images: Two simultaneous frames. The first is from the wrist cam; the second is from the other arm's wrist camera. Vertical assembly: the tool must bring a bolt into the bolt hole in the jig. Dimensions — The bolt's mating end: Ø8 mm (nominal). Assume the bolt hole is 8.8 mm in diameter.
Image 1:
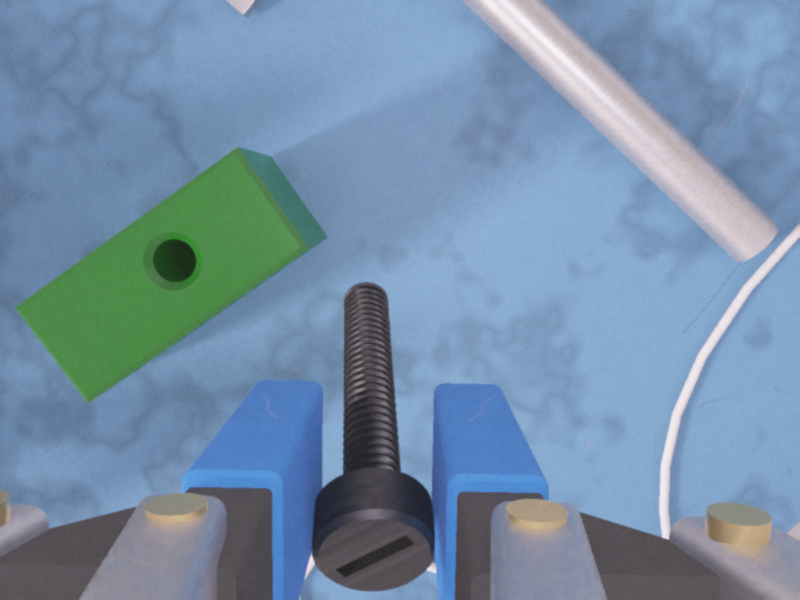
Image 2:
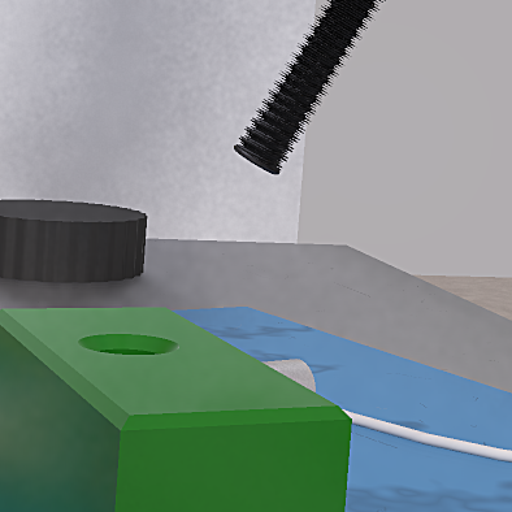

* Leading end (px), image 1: (366, 299)

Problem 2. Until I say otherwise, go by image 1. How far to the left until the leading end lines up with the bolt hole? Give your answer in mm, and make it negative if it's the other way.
39.8

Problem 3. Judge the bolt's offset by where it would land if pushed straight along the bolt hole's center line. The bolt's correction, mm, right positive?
-39.8 mm
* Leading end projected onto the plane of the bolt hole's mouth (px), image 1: (370, 286)

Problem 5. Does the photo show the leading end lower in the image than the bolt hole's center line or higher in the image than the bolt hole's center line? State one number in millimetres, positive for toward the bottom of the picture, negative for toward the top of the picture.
5.1
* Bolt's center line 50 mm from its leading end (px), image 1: (373, 524)
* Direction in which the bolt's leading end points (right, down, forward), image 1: [-0.05, -0.57, 0.82]
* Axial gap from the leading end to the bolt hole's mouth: 19.8 mm

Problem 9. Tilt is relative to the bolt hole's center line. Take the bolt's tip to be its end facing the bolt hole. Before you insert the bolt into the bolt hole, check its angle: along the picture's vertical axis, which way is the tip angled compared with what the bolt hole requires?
Up

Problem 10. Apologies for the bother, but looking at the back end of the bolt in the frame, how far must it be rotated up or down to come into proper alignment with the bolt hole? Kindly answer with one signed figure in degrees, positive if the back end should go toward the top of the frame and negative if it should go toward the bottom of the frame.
+27°
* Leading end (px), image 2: (255, 162)
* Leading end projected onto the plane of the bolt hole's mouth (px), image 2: (245, 297)
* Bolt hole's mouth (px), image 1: (172, 261)
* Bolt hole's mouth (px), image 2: (129, 344)

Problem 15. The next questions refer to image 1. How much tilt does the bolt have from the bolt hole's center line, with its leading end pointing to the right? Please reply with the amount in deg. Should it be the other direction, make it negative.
-3

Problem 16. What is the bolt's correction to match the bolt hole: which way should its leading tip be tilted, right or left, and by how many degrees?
Right, 3 degrees

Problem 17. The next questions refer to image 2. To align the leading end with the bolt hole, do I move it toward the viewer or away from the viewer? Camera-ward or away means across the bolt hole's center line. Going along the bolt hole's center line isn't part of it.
Toward

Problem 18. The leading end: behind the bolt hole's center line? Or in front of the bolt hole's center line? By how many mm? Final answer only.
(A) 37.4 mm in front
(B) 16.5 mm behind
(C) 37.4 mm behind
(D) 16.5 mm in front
C
